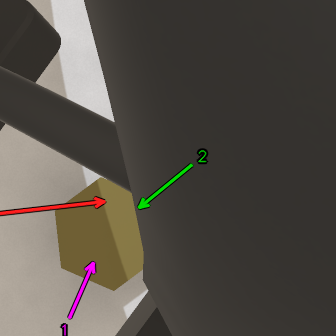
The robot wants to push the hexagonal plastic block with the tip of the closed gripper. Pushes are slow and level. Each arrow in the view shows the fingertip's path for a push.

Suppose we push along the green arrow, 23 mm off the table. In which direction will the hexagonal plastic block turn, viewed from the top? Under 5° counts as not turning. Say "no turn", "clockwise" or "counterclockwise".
no turn

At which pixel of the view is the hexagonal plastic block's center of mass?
(107, 234)

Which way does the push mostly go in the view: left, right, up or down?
left

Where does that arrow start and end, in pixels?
From (191, 165) to (139, 207)
